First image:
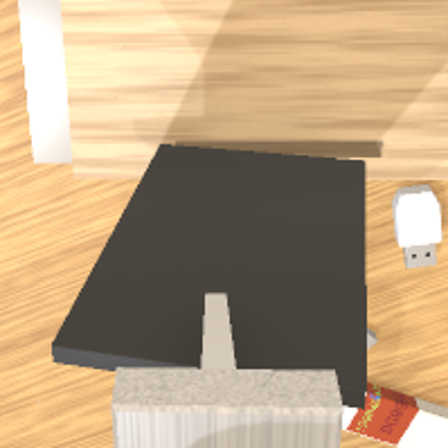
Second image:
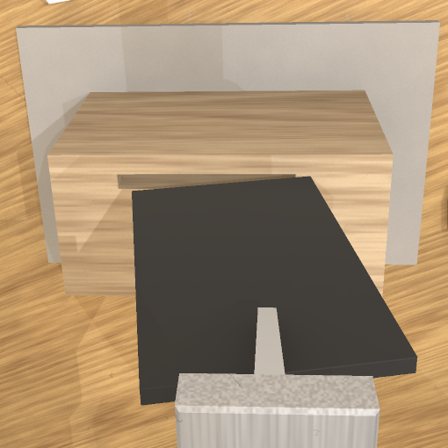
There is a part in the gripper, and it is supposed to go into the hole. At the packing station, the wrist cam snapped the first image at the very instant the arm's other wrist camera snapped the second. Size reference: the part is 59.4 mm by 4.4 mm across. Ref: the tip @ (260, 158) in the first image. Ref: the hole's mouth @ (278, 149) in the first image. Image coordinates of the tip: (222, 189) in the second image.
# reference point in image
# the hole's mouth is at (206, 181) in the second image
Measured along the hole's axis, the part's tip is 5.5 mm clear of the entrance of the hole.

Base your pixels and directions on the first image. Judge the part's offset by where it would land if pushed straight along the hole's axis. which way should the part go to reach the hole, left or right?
right
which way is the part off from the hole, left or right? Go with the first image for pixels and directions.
left
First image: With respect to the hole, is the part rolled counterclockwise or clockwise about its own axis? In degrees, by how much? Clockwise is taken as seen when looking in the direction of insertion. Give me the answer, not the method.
0 deg
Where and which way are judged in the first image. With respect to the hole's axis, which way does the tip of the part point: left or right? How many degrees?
right, 10 deg
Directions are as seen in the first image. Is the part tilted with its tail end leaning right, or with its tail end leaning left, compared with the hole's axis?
left
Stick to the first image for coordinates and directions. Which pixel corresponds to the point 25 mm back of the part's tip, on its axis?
(248, 201)
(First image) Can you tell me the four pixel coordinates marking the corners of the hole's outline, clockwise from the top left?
(176, 141), (382, 141), (381, 157), (177, 157)
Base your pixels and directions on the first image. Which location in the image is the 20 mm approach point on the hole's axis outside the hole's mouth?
(285, 182)
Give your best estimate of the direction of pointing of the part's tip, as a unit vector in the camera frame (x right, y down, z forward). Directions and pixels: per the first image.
[0.23, -0.38, 0.90]
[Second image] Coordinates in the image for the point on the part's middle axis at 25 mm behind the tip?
(234, 226)
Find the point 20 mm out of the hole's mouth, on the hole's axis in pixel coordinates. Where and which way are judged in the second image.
(201, 210)
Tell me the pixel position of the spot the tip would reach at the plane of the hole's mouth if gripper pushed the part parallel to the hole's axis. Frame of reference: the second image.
(223, 181)
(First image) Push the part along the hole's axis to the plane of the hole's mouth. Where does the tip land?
(258, 149)
